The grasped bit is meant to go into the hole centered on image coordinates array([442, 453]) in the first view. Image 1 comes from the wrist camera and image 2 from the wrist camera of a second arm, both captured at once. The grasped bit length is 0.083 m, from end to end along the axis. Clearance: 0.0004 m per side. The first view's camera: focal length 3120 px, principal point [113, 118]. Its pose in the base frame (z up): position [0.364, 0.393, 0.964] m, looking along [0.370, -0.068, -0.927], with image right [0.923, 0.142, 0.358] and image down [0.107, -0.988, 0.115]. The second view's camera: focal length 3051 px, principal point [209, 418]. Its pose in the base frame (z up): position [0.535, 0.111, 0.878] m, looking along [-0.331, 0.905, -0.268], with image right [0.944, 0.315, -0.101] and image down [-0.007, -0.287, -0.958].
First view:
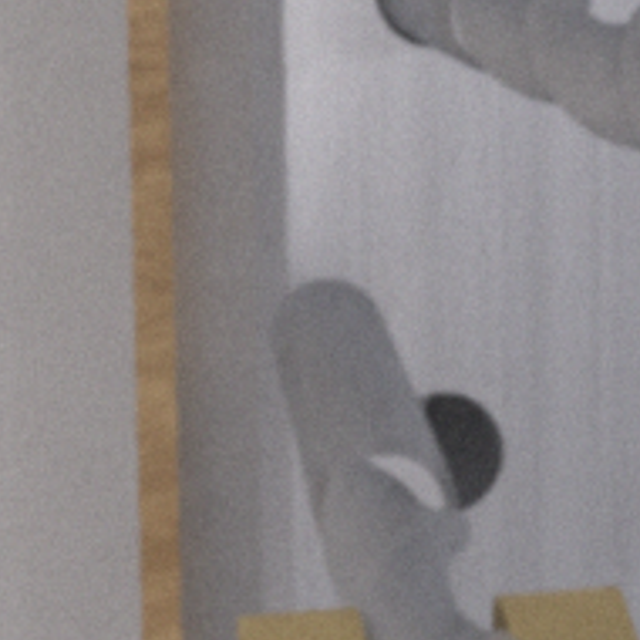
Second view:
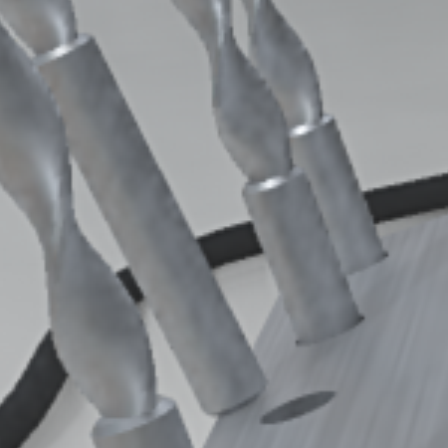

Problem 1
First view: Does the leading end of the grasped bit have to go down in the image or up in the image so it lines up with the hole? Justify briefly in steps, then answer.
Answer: Leading end at [327, 332], hole at [442, 453]
Gap along the axis ≈ 0.4 mm
Pushed straight in, it lands at [326, 331]
Its miss has a component of 124.9 px up in the image
Scale that way ≈ 16.86 px/mm
Offset = 124.9 / 16.86 = 7.4 mm
Answer: down
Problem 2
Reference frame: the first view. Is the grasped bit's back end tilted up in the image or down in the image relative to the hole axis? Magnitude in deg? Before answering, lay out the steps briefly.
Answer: Leading end at [327, 332]
50 mm back along its center line: [415, 596]
If it were straight, that would be at [525, 568]
The difference has a component of 26.5 px down in the image
At about 23.19 px/mm, that's 26.5 / 23.19 = 1.1 mm
Its back end leans asin(1.1 / 50) = 1° that way, so its leading end points up in the image
Answer: 1 degree down
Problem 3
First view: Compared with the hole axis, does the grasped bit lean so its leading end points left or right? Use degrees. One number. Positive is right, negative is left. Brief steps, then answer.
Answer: Leading end at [327, 332]
50 mm back along its center line: [415, 596]
If it were straight, that would be at [525, 568]
The difference has a component of 108.7 px left
At about 23.48 px/mm, that's 108.7 / 23.48 = 4.6 mm
Its back end leans asin(4.6 / 50) = 5° that way, so its leading end points right
Answer: 5
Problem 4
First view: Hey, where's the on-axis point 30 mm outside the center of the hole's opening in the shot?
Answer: [566, 598]
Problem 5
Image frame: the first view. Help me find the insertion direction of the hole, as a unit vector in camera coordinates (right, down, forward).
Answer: [-0.10, -0.13, 0.99]
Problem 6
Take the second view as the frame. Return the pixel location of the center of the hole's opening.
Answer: [297, 407]
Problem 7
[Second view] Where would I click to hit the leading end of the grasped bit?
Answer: [238, 403]
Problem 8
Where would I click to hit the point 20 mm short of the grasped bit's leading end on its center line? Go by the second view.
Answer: [142, 213]
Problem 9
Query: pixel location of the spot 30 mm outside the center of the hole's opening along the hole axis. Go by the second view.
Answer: [178, 98]
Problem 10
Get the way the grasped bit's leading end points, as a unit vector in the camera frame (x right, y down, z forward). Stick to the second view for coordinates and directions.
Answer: [0.45, 0.87, 0.21]
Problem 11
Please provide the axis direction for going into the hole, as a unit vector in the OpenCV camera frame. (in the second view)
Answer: [0.36, 0.91, 0.22]
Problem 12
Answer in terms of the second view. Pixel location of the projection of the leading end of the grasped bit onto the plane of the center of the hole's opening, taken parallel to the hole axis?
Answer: [240, 407]
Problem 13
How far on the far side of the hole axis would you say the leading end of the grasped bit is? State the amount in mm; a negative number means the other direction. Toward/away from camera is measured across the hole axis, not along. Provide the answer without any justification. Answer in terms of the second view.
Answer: 8.9
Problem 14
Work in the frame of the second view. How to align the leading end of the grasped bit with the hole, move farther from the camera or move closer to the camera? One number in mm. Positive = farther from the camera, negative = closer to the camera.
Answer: -8.9
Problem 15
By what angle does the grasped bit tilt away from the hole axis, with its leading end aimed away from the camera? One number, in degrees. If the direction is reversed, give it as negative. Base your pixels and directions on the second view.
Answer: 0
